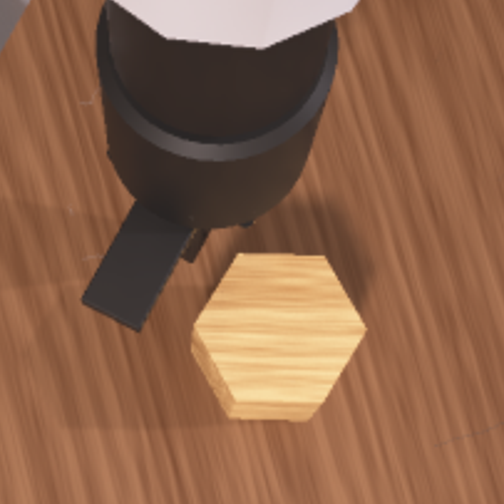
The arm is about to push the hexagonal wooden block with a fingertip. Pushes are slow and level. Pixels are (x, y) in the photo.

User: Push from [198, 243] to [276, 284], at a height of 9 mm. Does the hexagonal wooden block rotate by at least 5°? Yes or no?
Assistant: Yes
